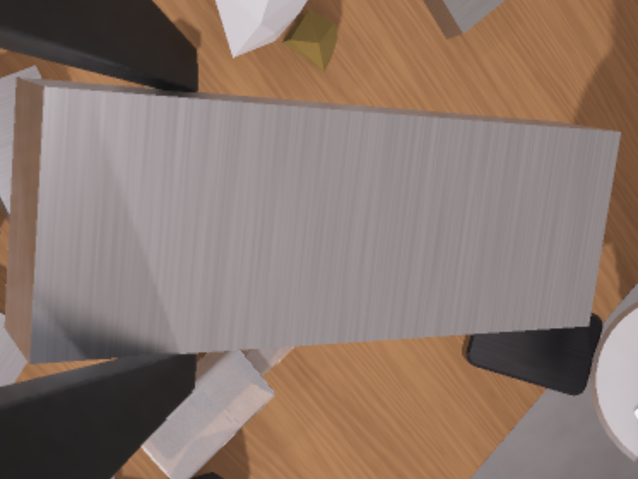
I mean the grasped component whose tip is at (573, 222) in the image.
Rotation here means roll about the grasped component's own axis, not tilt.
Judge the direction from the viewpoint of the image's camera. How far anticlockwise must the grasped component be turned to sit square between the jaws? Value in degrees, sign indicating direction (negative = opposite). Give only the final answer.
+11.4
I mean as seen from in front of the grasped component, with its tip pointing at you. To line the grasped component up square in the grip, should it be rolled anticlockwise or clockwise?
clockwise
